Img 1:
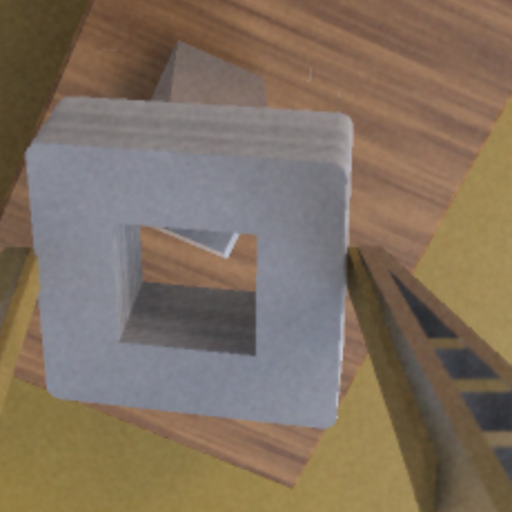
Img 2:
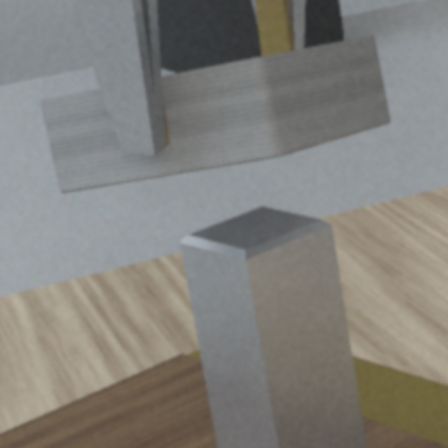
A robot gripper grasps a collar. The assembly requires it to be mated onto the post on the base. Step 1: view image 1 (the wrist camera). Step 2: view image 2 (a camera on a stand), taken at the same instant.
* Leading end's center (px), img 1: [204, 232]
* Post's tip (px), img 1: [198, 190]
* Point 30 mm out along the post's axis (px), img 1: [193, 305]
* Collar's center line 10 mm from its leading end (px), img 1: [188, 280]
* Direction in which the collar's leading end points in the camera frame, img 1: [0.19, -0.41, 0.89]
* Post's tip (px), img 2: [254, 227]
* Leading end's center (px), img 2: [231, 157]
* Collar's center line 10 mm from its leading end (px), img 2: [215, 80]
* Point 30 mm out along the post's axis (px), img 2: [215, 2]
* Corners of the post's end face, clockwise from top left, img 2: [187, 234], [262, 206], [321, 219], [245, 250]
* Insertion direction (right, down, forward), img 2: [0.13, 0.93, 0.33]
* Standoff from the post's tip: 9.9 mm
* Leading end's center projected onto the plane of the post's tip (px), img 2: [243, 229]
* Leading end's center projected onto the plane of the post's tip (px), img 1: [205, 199]
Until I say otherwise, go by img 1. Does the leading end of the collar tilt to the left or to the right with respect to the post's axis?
Right
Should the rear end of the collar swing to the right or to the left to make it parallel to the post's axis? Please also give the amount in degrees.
9.1° right
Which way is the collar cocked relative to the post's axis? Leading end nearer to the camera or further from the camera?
Nearer
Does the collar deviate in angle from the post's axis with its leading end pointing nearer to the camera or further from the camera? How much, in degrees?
8.2° nearer
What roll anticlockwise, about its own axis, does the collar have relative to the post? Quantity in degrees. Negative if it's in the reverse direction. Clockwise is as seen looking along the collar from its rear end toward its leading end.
24.4
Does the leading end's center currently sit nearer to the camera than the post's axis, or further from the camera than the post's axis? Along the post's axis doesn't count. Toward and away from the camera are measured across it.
Further
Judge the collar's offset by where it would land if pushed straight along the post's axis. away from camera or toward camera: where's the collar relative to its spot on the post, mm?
away from camera, 1.1 mm
